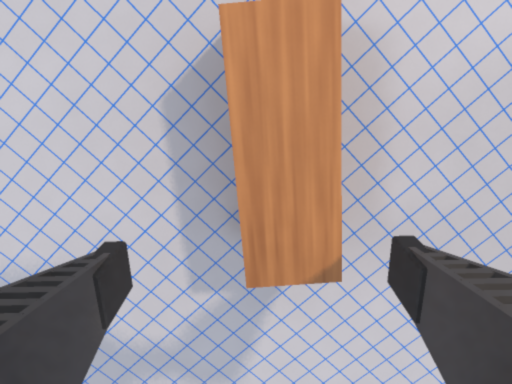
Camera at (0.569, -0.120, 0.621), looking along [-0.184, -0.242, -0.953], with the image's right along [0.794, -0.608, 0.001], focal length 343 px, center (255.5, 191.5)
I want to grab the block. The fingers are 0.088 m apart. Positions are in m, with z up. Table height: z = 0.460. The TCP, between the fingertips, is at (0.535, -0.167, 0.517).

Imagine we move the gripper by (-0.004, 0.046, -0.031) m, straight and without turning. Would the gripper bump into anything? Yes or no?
Yes

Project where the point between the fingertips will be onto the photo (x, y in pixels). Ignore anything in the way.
(179, 146)

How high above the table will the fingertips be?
0.026 m
